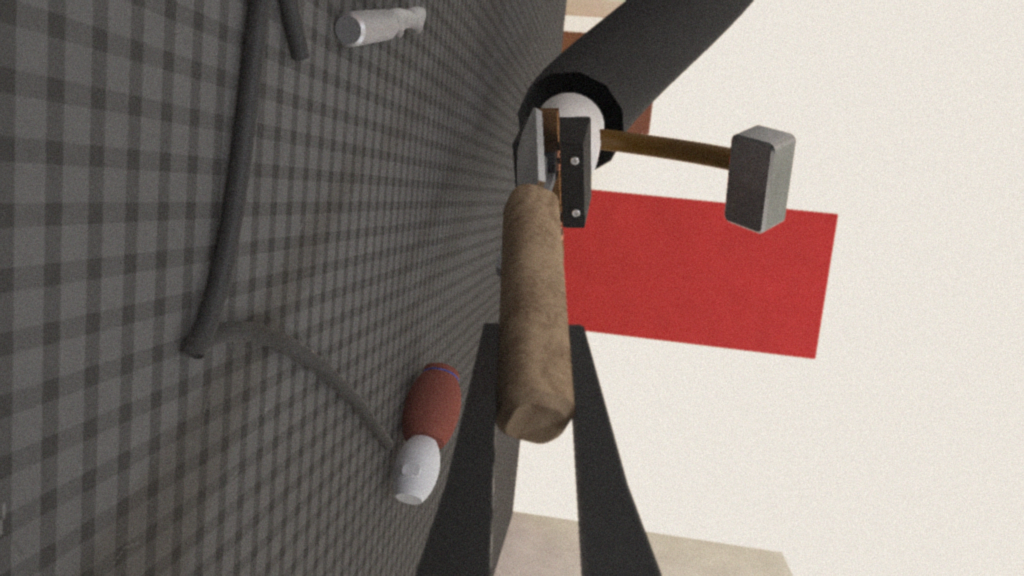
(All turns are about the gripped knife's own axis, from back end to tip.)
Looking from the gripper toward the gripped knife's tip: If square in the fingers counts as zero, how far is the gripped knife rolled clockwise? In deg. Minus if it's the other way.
+20

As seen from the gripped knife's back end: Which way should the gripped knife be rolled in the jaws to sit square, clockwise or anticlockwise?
Anticlockwise
